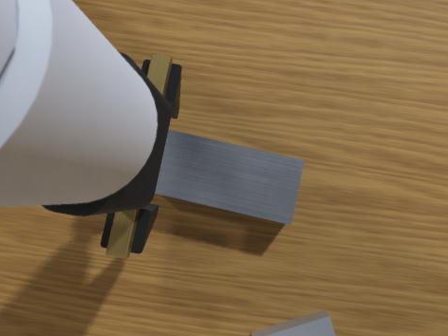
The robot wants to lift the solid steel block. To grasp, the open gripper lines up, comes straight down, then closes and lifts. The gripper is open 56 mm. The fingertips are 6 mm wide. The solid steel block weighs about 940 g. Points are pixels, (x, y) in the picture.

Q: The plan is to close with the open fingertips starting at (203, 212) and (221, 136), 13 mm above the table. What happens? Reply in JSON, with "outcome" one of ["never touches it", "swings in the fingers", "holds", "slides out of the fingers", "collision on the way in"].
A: {"outcome": "holds"}
